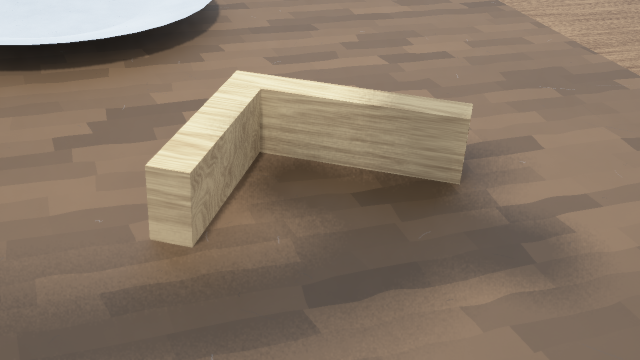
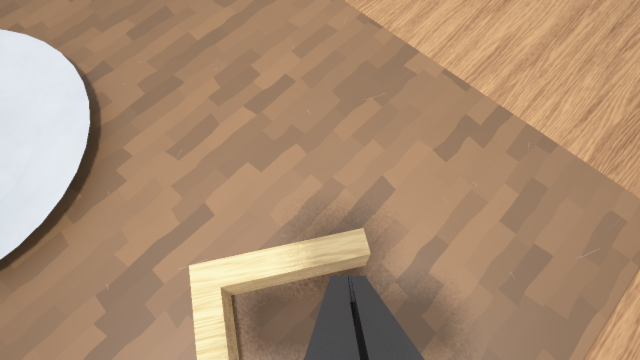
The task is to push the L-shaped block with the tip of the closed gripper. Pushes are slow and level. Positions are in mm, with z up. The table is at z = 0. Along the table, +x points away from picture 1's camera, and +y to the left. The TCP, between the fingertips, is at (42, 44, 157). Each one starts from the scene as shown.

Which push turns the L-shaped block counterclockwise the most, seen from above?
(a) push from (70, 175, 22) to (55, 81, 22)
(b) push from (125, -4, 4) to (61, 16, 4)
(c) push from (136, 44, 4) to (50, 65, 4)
(a)
